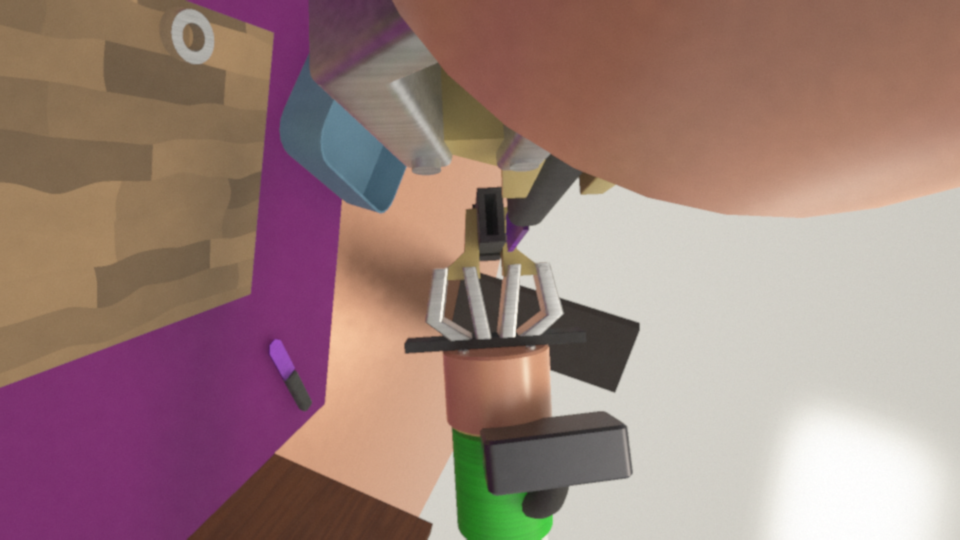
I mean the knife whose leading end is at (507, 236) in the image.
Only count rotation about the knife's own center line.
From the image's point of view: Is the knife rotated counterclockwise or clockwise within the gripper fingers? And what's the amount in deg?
0°
